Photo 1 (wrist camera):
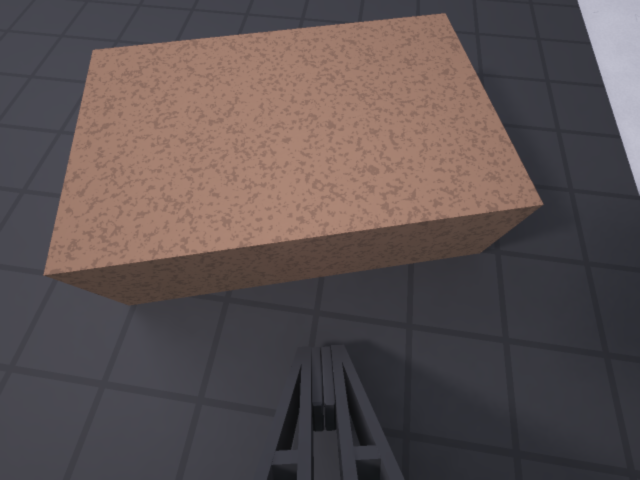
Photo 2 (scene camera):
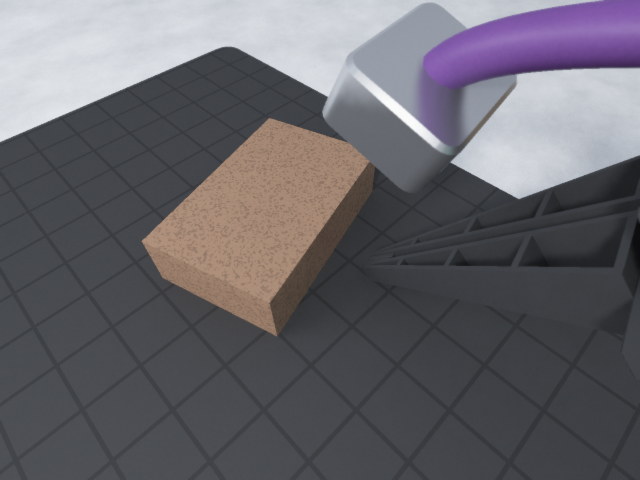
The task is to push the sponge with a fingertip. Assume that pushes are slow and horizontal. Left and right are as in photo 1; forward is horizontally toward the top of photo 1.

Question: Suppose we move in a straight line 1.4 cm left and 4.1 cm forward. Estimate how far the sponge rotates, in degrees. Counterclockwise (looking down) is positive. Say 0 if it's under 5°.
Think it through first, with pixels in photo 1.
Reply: The push goes from (321, 359) to (277, 220).
In photo 1, it goes mostly up.
The center of mass is at (292, 154). Projected to the push's height, it's at (295, 175).
The push's line passes left of the center of mass.
Pushing up, left of the center of mass, turns it clockwise.
Answer: -9
